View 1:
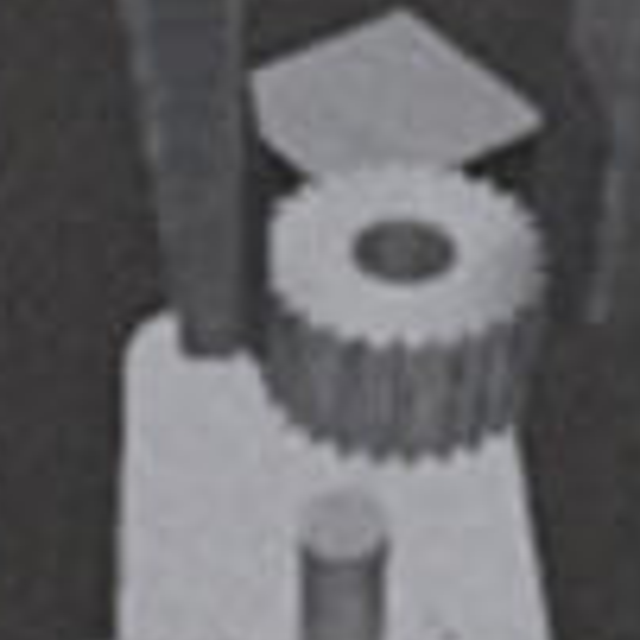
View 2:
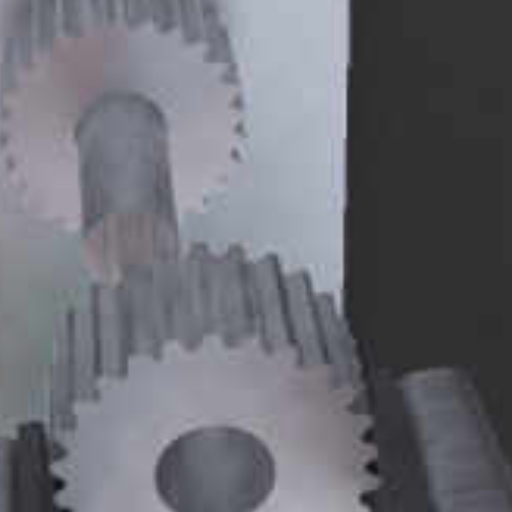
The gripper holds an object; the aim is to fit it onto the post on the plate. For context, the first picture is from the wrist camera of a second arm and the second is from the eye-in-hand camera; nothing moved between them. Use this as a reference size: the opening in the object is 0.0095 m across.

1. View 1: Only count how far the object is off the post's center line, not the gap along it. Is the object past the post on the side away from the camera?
Yes
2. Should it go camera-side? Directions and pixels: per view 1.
Yes.
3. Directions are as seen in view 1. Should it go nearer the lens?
Yes
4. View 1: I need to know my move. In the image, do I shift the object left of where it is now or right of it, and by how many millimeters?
Left of it, 5 mm
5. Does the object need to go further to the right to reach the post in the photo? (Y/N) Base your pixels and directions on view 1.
N
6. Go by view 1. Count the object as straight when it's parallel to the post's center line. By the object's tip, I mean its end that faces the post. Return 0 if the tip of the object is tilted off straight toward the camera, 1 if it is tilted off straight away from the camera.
0
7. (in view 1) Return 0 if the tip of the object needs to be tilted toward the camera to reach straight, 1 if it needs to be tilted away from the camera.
1
